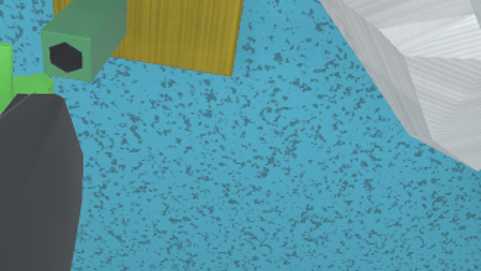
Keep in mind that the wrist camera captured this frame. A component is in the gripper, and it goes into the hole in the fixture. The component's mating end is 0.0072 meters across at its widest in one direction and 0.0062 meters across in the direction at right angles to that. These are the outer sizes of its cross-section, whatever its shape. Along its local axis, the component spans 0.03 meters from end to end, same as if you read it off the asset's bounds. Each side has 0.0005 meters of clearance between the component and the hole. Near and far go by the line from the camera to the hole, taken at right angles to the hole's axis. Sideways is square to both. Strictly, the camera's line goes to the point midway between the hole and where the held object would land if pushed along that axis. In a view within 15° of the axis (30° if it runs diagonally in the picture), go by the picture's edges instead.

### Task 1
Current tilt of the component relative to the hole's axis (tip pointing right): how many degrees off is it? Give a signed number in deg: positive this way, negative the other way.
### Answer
5
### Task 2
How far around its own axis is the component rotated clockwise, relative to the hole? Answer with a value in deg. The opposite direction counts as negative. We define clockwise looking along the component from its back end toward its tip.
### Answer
0
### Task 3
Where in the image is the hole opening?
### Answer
[66, 57]
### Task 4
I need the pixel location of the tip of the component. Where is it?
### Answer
[44, 83]
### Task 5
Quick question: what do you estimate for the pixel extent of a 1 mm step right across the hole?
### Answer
4.5
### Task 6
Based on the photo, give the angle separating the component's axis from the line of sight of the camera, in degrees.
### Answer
35
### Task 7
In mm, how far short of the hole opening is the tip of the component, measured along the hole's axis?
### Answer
11.5 mm
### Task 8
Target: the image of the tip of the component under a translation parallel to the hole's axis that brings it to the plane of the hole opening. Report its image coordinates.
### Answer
[66, 57]
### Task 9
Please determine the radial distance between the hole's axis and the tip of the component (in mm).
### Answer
0.2
